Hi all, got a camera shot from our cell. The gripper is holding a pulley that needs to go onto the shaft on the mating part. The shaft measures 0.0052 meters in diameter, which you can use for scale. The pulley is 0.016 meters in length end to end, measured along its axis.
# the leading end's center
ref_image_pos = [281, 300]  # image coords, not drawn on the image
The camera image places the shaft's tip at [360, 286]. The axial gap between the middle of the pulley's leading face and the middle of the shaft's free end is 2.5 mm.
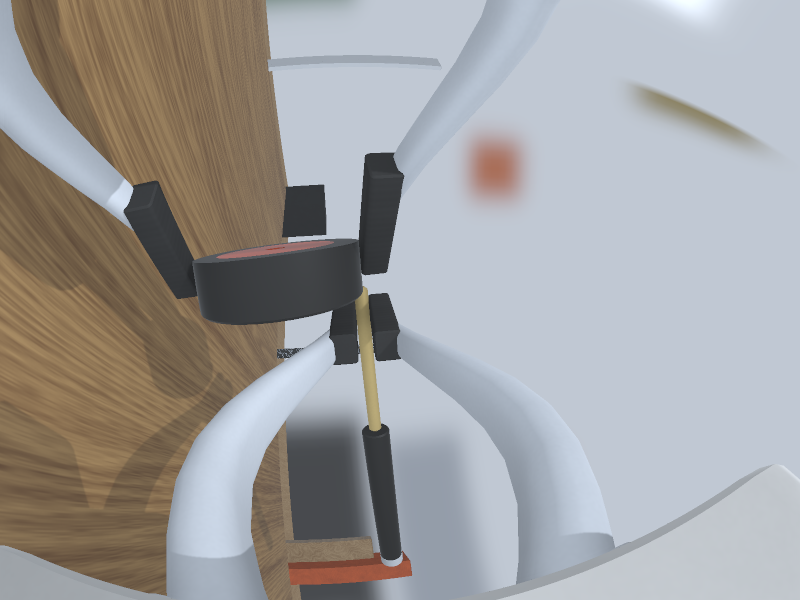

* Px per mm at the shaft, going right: 2.7
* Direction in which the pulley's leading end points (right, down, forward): [0.07, 0.97, 0.23]
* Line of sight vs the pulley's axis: 78 deg
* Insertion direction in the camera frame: [0.07, 0.97, 0.22]
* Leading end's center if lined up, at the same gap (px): [359, 280]
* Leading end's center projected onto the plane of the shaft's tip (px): [282, 308]
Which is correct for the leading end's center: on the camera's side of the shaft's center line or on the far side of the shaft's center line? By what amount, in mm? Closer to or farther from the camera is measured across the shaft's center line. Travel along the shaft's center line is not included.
Camera's side, 20.6 mm
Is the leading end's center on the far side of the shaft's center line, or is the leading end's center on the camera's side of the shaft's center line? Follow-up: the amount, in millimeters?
Camera's side, 20.6 mm
